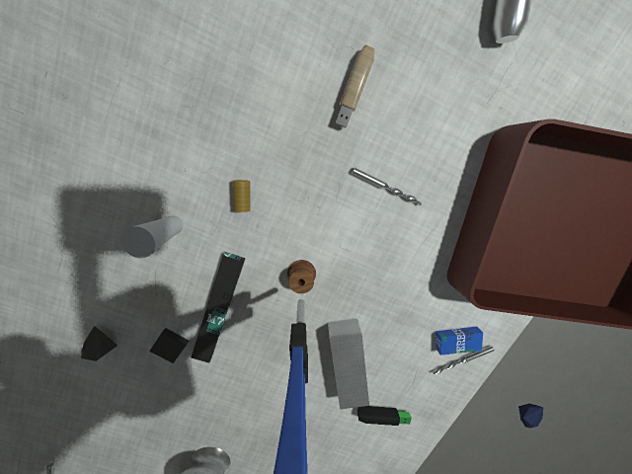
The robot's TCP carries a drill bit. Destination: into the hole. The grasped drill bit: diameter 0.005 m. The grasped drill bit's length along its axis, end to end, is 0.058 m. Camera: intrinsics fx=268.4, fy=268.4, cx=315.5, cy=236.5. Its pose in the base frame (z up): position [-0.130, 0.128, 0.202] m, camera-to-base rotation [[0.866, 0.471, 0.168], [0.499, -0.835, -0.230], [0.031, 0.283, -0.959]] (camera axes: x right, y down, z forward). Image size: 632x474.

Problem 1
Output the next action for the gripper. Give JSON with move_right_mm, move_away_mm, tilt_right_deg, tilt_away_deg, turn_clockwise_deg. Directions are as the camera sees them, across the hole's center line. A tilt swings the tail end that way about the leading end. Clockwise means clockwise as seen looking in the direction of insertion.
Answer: {"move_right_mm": -0.6, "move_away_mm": -3.1, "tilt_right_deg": 0, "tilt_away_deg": 0, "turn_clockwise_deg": 0}

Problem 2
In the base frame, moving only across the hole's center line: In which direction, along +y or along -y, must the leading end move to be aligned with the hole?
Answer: +y

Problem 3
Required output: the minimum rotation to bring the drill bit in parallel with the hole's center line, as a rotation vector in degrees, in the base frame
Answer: [0, 0, 0]

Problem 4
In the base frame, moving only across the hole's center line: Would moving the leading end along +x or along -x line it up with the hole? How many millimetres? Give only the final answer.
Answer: -x, 1.9 mm

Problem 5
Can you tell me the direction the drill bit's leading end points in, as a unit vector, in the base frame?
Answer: [0.00, 0.00, -1.00]

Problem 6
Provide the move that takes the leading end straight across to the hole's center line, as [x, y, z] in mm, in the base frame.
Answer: [-1.9, 2.5, 0.0]
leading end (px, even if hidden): (301, 302)
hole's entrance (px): (301, 282)
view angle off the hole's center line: 26.1 degrees
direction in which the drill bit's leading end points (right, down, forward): [-0.03, -0.28, 0.96]
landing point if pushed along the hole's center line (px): (301, 286)
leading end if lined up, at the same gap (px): (300, 297)
